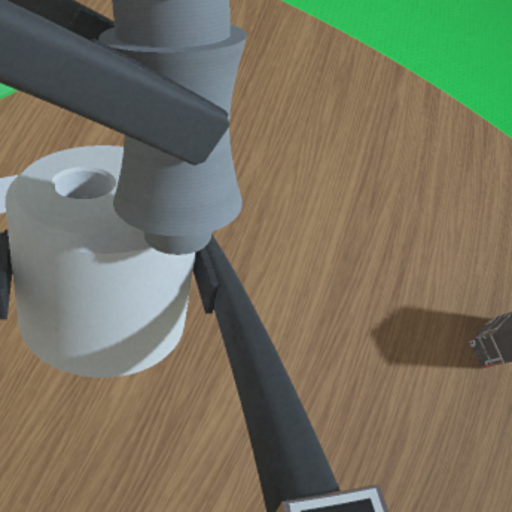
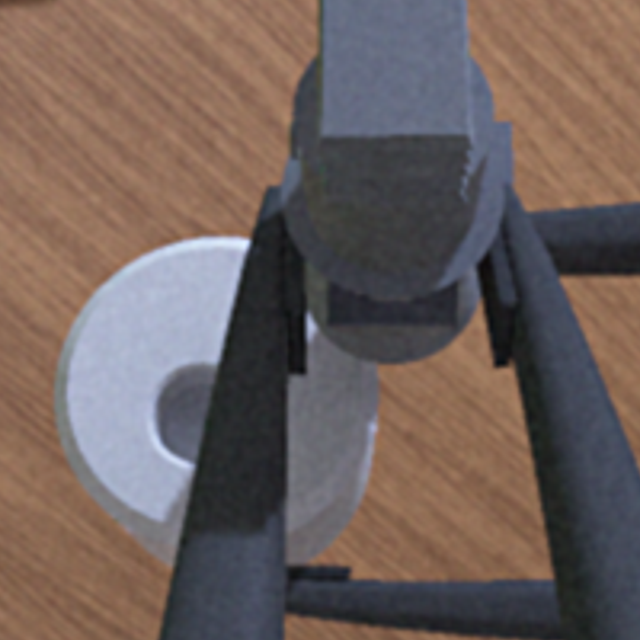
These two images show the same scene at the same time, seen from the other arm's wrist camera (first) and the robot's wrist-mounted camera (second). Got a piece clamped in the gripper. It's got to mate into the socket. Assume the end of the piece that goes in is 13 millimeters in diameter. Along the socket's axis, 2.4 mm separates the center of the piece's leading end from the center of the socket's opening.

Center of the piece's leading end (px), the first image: [177, 235]
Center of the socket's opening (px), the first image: [83, 182]
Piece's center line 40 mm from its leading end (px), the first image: [172, 23]
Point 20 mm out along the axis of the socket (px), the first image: [81, 100]
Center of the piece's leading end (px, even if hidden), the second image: [391, 292]
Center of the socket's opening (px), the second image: [200, 414]
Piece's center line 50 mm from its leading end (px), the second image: [393, 146]
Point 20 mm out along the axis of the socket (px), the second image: [182, 372]
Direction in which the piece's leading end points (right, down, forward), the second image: [0.12, 0.36, 0.93]
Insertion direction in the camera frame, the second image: [0.08, 0.43, 0.90]
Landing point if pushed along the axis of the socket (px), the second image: [390, 299]
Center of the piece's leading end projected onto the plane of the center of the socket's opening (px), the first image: [176, 246]
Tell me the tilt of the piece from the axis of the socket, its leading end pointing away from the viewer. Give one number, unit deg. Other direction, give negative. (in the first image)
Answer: -2
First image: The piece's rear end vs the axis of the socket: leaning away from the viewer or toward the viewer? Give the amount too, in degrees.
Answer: Away, 2°
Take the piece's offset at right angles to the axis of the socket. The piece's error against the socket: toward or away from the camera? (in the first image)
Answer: Toward
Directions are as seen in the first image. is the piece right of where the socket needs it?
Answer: yes
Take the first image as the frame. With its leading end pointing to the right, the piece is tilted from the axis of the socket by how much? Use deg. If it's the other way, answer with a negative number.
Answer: 4
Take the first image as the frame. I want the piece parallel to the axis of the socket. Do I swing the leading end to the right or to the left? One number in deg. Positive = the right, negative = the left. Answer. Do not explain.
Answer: -4
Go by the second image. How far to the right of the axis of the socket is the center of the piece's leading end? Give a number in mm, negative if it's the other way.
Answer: 27.2
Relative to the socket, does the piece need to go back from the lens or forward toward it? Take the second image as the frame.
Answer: Forward toward the lens, 13.6 mm.
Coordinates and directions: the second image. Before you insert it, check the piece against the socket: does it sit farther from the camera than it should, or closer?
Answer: Farther
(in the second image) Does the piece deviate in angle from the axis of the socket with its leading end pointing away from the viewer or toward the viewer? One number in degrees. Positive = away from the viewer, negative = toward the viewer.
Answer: 4
